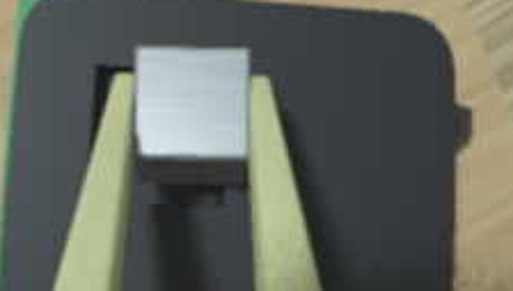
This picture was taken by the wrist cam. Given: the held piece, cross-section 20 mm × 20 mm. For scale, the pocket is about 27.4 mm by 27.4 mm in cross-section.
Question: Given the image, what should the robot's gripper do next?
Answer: Swing the held piece's tail end 7 deg right and 8 deg down in the image, pivoting on its leading end. Move the held piece 6.1 mm left. Then push it straight in.
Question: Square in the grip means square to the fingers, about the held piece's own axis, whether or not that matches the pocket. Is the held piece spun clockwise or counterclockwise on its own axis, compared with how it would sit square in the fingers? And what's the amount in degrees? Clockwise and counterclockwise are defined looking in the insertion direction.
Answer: 0 deg
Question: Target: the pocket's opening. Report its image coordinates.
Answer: (159, 136)
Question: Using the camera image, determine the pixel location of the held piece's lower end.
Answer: (190, 134)
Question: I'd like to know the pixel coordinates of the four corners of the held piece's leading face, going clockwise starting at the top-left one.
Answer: (145, 89), (237, 90), (237, 181), (142, 179)
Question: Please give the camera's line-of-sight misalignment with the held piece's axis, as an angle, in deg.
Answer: 13
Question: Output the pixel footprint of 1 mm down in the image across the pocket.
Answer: 4.9
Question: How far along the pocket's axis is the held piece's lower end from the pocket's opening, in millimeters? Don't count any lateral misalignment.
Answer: Can't tell exactly from nearly end-on: roughly 0 to 17 mm. A side view would settle it.
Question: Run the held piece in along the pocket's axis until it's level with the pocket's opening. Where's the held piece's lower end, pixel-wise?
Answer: (189, 135)
